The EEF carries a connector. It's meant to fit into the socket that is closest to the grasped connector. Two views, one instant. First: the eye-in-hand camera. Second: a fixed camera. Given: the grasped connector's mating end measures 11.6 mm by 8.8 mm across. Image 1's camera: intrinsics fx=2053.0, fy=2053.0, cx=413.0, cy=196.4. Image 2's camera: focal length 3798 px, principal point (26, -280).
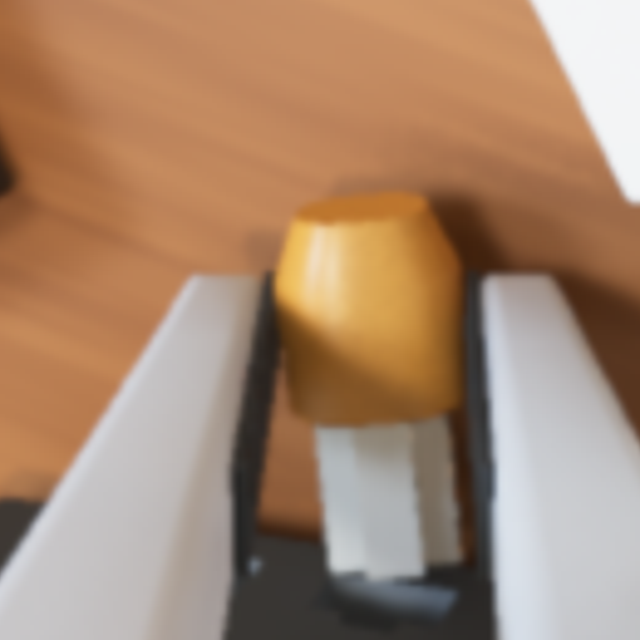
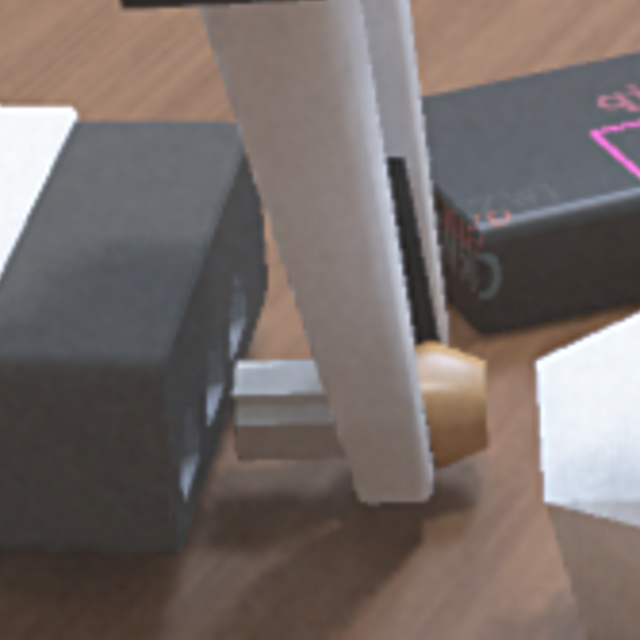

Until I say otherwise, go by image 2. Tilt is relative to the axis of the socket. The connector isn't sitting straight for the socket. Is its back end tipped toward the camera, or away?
Away
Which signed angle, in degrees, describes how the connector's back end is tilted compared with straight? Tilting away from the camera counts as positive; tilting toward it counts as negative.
+6°
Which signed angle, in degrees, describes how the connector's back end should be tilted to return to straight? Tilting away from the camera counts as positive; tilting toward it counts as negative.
-6°
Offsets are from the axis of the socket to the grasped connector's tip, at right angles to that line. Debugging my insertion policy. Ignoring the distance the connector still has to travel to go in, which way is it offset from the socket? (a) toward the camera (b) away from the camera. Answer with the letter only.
b
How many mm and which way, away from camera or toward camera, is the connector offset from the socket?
2.1 mm away from the camera.
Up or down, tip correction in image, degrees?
Up 3°
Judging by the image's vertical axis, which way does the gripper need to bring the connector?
Up
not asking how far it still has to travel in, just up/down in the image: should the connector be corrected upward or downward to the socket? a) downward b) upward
b
